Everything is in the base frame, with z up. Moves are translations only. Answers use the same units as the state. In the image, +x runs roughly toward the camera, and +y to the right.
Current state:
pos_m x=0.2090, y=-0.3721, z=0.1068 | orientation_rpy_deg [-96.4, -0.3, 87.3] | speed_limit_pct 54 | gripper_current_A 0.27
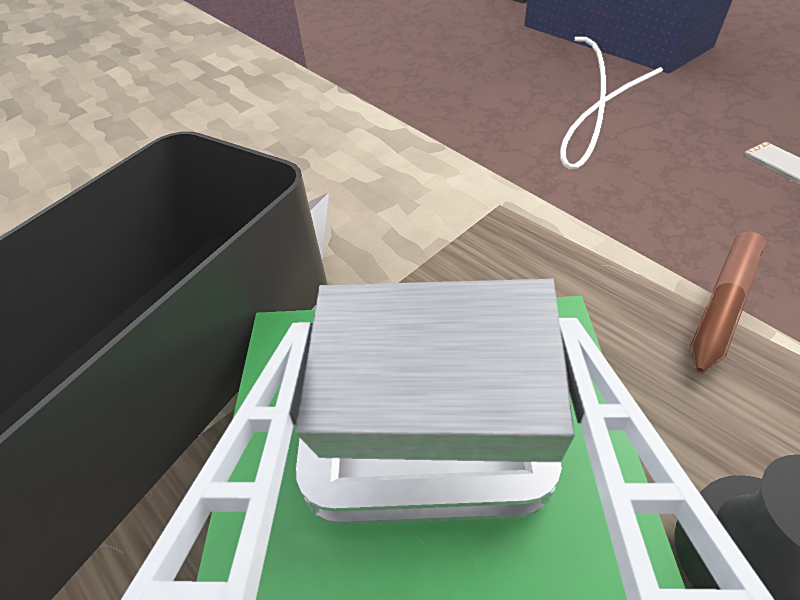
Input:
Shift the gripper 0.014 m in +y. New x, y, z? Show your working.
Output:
Now at x=0.2090, y=-0.3721, z=0.1068
Move by x=0.0000, y=0.0140, z=0.0000
x: 0.2090 + 0.0000 = 0.2090
y: -0.3721 + 0.0140 = -0.3581
z: 0.1068 + 0.0000 = 0.1068
Answer: x=0.2090, y=-0.3581, z=0.1068
